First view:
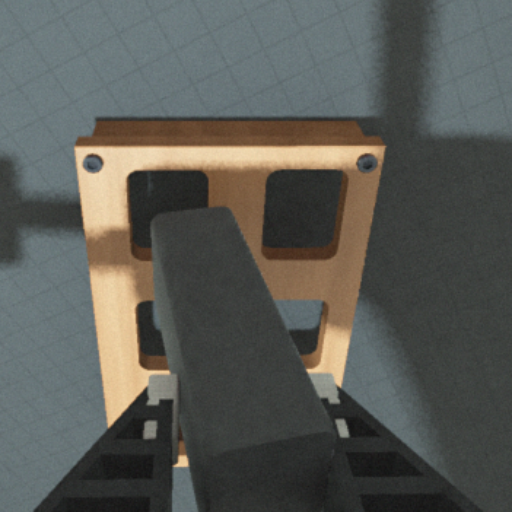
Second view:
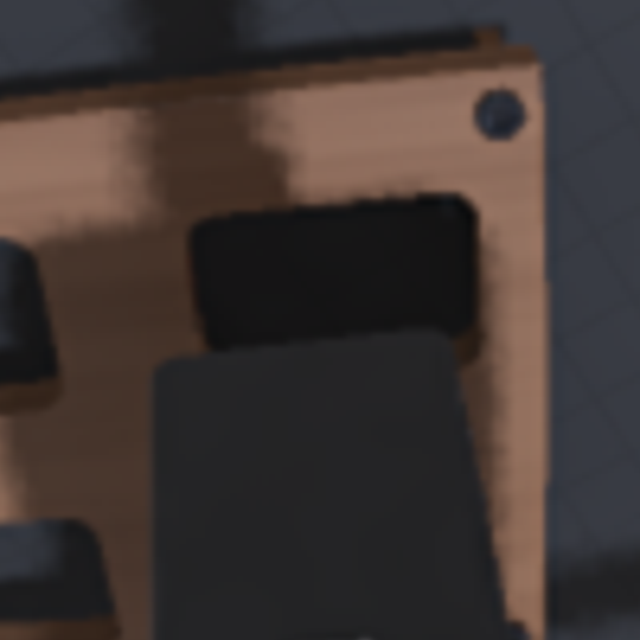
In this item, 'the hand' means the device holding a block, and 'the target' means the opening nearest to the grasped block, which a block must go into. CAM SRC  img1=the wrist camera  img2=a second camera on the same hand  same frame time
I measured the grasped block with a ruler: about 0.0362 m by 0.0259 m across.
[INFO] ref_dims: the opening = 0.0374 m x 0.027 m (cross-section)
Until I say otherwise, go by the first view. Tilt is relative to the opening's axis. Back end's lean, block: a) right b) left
a
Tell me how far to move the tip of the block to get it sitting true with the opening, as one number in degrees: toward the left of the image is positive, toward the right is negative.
-11°
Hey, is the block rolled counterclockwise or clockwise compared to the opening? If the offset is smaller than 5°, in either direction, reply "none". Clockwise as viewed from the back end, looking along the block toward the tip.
none
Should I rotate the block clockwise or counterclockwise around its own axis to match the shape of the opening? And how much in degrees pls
0°
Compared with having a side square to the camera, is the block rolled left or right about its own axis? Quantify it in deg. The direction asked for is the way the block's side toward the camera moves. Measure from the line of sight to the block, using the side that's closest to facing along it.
14° right
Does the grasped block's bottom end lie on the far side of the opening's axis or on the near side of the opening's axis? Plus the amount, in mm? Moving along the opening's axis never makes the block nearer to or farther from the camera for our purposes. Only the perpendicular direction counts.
4.9 mm to the far side
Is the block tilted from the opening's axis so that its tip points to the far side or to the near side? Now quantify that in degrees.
1° to the far side
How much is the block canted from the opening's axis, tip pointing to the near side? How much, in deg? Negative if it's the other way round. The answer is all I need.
-1
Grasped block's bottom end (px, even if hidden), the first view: (192,255)
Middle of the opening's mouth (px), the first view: (168,217)
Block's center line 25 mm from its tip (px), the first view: (209,309)
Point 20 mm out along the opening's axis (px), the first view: (165,255)
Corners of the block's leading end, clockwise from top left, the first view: (152,214), (230,205), (227,291), (156,302)
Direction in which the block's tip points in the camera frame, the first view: [-0.21, -0.47, 0.86]
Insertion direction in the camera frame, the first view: [-0.01, -0.49, 0.87]
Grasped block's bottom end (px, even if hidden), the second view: (307,413)
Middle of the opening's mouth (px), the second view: (338,296)
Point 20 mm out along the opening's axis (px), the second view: (349,384)
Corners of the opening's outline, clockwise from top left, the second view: (179,218), (479,187), (485,367), (207,396)
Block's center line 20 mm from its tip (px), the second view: (321,541)
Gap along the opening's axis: 13.7 mm
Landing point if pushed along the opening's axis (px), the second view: (303,352)
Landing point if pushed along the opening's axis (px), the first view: (192,230)
